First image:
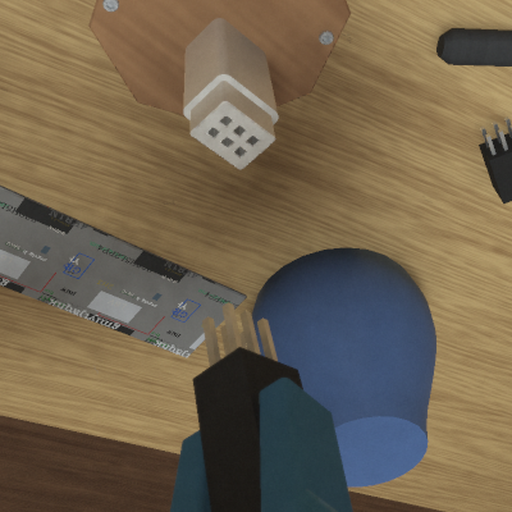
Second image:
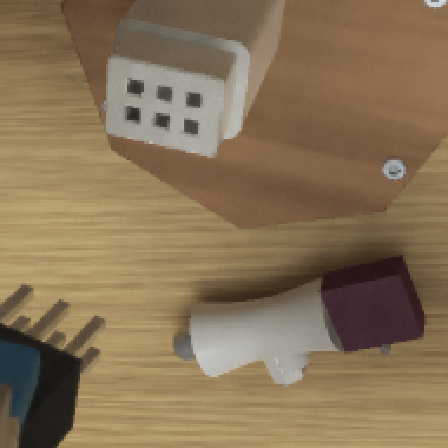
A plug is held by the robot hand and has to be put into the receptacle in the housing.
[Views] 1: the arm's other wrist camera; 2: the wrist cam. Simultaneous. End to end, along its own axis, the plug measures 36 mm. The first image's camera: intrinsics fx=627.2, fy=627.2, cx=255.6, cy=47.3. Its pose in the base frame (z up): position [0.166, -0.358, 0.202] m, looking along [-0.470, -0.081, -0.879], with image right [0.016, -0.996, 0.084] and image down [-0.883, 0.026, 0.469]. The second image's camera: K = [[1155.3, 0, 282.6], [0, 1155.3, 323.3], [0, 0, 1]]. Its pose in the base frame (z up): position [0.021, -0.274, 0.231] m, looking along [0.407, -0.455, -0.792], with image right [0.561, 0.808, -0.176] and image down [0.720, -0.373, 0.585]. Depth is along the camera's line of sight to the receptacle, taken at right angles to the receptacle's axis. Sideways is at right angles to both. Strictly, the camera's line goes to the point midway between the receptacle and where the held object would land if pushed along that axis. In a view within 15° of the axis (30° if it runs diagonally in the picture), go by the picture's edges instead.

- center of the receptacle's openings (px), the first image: (233, 137)
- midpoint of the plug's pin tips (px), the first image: (235, 320)
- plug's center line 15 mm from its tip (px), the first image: (252, 401)
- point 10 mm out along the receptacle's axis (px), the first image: (235, 159)
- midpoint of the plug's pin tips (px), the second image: (62, 321)
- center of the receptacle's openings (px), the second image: (162, 108)
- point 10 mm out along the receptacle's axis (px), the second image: (146, 135)
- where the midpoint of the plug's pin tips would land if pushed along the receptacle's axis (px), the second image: (181, 109)
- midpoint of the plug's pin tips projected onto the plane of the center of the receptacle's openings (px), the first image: (223, 132)
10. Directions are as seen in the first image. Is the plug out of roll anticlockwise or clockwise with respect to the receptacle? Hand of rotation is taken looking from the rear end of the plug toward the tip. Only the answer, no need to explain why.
clockwise
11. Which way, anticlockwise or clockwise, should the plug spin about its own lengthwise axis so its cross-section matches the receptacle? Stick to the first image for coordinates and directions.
anticlockwise
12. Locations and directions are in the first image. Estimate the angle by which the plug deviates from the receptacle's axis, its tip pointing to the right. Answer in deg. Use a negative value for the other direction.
-7.5
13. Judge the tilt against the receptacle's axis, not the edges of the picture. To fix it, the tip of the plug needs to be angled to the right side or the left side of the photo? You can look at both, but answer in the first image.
It needs to be angled to the right side.
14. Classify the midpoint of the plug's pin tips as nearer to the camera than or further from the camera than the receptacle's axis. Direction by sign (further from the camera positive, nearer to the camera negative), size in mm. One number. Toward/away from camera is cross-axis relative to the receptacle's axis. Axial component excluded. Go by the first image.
-2.0
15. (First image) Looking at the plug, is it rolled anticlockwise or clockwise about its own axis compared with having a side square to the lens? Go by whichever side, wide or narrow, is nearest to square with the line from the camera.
anticlockwise
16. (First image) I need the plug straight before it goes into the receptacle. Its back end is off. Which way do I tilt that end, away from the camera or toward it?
Toward the camera.
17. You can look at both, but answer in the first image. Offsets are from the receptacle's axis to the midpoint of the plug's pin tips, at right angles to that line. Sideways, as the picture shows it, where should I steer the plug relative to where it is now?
Further right
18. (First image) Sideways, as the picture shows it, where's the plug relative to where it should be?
Too far left
